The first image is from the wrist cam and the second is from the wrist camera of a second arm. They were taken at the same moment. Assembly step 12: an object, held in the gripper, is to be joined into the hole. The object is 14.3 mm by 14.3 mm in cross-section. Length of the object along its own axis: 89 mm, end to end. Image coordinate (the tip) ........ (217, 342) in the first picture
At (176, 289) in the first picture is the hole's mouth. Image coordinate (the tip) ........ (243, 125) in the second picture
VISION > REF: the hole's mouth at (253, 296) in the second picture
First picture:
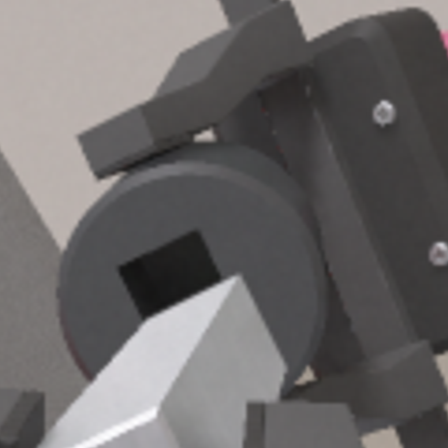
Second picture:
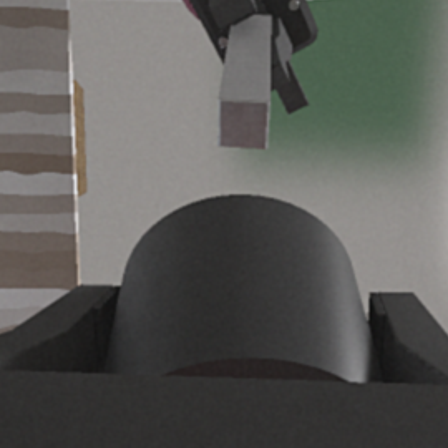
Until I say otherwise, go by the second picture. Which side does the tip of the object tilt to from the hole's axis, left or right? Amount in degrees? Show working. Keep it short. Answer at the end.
Tip at (243, 125)
50 mm back along its center line: (248, 67)
If it were straight, that would be at (239, 65)
The difference has a component of 8.8 px right
At about 2.97 px/mm, that's 8.8 / 2.97 = 3.0 mm
Its rear end leans asin(3.0 / 50) = 3° that way, so its tip points left
So: 3° left

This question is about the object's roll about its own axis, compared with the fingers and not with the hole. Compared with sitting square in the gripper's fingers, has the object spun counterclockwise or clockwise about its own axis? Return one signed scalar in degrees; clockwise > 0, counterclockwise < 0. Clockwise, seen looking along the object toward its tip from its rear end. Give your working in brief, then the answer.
Across its tip, its midline runs from (219, 123) to (266, 126)
Square in the fingers, that would run from (222, 134) to (264, 115)
So it's rolled about 29° counterclockwise
So: -29

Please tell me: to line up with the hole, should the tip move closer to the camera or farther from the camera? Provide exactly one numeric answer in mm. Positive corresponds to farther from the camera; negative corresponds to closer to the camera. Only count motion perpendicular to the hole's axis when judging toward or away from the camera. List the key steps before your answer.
Tip at (243, 125), hole at (253, 296)
Gap along the axis ≈ 64.5 mm
Pushed straight in, it lands at (251, 251)
Its miss has a component of 44.9 px closer to the camera
Scale that way ≈ 3.91 px/mm
Offset = 44.9 / 3.91 = 11.5 mm
So: 11.5

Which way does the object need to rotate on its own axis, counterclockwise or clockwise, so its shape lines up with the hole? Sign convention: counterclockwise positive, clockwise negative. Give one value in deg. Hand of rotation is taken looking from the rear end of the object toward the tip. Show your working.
Across its tip, its midline runs from (219, 123) to (266, 126)
Matched to the hole, that would run from (219, 124) to (266, 125)
So it's rolled about 1° counterclockwise
So: -1

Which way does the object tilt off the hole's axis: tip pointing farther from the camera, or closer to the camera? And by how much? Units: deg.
1° closer

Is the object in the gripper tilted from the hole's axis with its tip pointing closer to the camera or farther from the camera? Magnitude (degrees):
1° closer

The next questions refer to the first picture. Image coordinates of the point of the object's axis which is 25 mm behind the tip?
(199, 376)

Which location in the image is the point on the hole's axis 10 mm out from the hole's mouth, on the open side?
(172, 299)

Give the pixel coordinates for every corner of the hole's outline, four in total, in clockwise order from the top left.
(116, 267), (198, 228), (237, 310), (156, 348)

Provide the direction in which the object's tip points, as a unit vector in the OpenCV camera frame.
[0.12, -0.23, 0.97]

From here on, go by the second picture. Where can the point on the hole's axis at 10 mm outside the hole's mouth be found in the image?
(251, 270)

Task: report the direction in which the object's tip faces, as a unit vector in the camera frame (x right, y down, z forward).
[-0.02, 0.60, -0.80]

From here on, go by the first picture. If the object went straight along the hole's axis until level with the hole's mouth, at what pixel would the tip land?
(236, 265)

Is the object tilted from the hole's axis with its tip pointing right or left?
right
